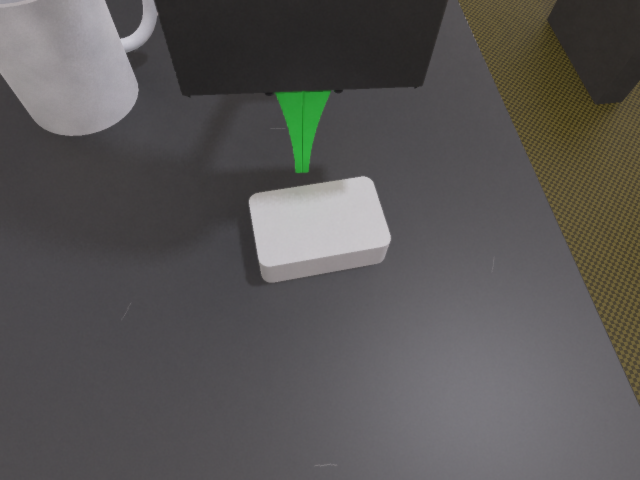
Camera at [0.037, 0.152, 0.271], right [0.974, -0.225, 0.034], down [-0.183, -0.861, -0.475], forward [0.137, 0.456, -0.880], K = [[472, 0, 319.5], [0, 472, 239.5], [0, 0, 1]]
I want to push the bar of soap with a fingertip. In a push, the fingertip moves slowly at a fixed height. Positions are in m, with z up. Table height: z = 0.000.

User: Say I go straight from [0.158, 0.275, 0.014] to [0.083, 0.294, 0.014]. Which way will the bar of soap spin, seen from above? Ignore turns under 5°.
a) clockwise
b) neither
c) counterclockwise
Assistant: b
